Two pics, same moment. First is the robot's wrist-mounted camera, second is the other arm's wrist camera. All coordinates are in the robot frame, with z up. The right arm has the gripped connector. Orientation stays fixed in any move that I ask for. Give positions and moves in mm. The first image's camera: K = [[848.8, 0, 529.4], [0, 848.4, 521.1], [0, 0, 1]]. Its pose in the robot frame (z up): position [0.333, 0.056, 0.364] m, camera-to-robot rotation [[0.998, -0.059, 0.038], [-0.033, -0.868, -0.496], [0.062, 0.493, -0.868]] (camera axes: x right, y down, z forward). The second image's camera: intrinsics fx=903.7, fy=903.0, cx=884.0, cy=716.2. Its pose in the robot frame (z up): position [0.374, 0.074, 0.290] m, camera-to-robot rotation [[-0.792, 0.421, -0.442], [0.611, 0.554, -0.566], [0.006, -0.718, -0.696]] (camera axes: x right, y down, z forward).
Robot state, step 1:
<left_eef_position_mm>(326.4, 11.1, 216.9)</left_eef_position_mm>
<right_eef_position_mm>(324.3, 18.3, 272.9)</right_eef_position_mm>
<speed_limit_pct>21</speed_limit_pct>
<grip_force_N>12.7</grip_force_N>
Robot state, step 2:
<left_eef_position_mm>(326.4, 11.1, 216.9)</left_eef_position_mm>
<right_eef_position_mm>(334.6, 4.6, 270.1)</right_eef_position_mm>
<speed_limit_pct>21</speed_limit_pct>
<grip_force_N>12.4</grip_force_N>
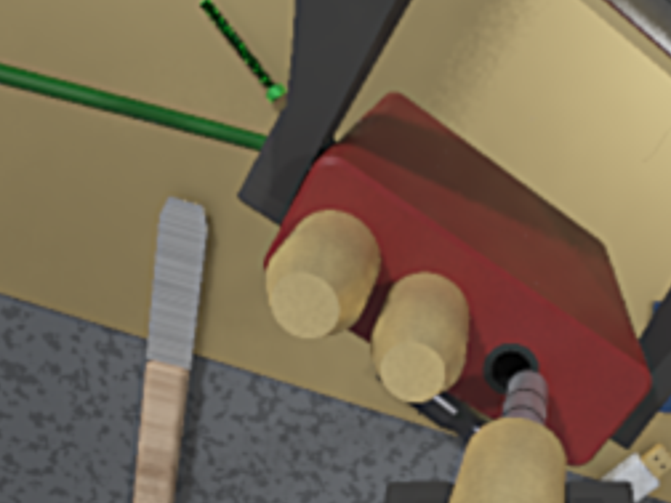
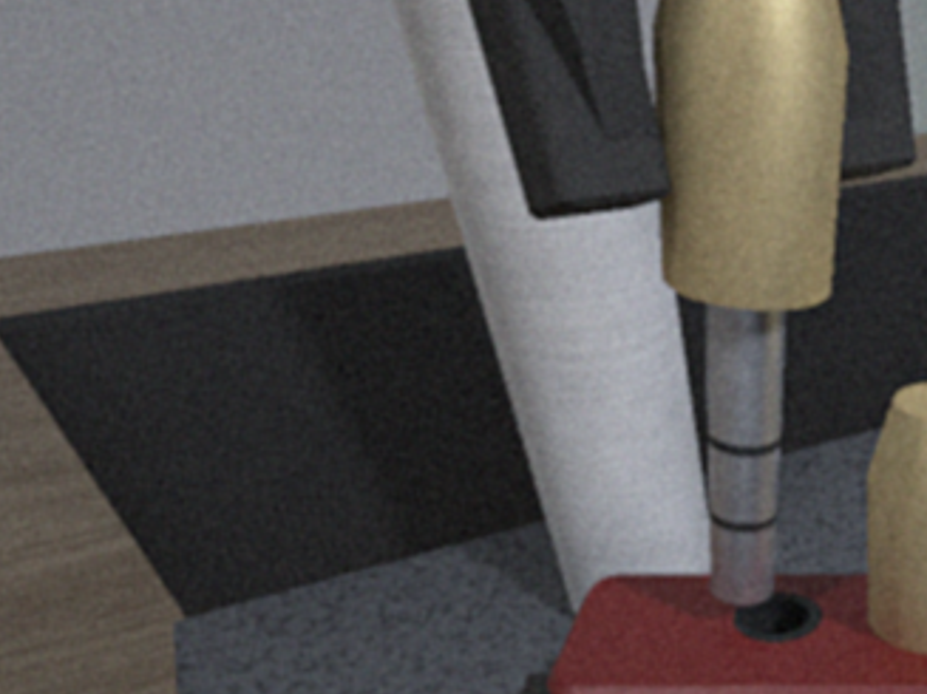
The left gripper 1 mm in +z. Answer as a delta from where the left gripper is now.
(0.0, 0.0, 1.0)

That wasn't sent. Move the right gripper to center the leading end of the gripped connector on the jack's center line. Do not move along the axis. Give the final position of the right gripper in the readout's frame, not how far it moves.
(331.8, 6.8, 270.1)
